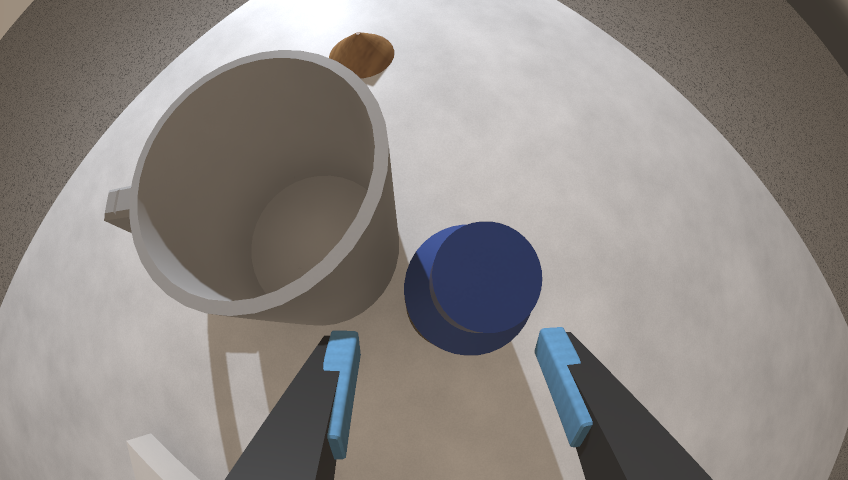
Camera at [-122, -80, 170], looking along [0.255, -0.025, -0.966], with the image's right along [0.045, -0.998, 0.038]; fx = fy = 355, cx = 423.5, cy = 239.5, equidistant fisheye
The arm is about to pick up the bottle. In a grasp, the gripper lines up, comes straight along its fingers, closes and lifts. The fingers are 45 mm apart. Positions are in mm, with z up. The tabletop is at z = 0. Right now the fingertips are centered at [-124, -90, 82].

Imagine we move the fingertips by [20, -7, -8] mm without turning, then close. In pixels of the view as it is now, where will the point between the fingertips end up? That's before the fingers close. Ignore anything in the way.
[476, 270]

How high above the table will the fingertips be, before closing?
73 mm

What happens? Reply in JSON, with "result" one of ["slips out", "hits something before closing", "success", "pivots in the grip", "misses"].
{"result": "success"}

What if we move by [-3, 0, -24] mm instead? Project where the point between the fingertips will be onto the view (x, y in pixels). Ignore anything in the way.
[441, 350]

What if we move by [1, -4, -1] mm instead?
[467, 339]

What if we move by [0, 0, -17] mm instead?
[444, 342]
